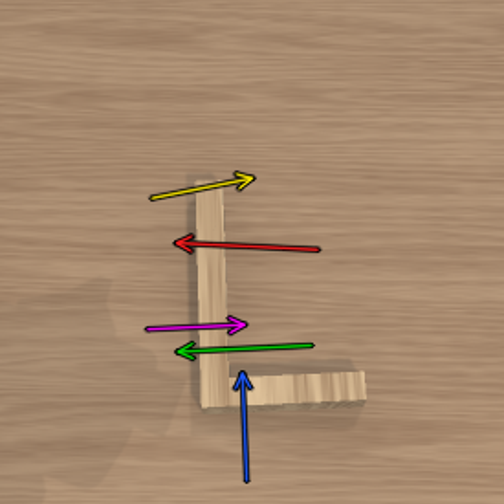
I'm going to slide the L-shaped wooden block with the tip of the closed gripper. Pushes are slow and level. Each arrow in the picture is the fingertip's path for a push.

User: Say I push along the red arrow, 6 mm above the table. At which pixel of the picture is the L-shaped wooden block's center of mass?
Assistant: (242, 328)

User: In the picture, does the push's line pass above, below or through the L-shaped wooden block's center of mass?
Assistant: Above it

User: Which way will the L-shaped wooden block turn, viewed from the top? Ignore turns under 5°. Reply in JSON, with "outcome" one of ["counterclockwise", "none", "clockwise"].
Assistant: {"outcome": "counterclockwise"}
